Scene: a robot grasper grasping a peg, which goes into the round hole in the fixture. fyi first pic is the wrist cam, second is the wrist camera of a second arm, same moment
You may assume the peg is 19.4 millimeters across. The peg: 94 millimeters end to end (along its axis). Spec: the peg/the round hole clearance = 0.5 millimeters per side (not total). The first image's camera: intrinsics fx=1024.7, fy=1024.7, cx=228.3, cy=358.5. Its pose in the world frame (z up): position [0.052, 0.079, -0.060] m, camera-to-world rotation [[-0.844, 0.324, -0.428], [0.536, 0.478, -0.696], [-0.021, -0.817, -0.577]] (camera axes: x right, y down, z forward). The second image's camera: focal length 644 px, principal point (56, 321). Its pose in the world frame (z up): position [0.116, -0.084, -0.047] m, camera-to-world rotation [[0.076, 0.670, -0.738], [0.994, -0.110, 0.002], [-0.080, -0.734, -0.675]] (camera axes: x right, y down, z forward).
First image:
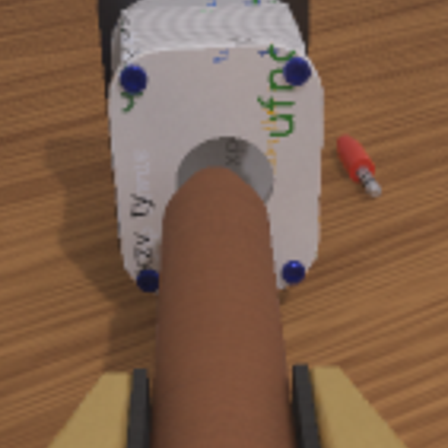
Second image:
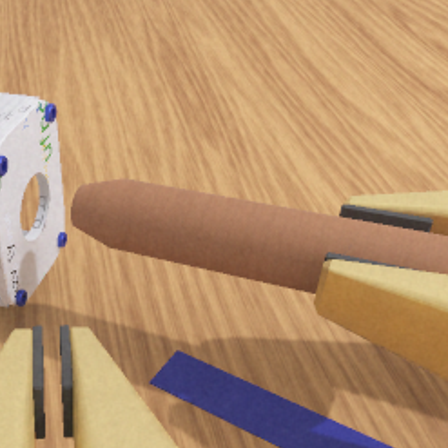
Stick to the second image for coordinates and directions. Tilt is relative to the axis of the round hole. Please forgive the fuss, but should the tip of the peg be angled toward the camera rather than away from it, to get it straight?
Yes
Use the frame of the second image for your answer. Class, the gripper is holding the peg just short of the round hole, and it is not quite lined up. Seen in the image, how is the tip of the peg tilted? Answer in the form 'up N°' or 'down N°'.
up 1.7°
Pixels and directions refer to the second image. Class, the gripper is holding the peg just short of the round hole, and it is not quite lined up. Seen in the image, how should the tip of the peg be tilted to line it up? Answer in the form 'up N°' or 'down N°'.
down 1.7°
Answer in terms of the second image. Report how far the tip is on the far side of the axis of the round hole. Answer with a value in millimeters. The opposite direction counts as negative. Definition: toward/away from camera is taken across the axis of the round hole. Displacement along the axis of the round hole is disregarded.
-5.3
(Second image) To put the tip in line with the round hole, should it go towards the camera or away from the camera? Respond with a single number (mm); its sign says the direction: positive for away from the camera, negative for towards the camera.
5.3
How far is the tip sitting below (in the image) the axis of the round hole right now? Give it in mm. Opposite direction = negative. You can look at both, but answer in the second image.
-2.4
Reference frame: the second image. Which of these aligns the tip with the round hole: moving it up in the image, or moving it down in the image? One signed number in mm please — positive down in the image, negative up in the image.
2.4
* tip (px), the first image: (215, 196)
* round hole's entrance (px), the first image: (224, 183)
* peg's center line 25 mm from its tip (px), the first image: (217, 261)
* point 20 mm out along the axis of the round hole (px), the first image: (232, 229)
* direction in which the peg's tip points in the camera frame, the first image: [-0.03, -0.58, 0.82]
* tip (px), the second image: (80, 206)
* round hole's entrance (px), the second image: (35, 207)
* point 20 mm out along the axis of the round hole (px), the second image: (97, 217)
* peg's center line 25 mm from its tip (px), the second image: (164, 223)
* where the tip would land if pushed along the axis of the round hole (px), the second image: (29, 197)
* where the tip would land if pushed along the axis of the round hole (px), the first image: (209, 161)
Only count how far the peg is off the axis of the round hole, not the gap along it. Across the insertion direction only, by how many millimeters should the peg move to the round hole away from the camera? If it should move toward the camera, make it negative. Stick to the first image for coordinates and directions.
+5.4 mm
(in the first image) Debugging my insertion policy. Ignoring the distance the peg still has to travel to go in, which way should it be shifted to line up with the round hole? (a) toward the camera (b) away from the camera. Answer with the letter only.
b
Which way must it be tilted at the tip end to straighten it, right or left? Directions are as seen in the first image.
left
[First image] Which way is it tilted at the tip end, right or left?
right
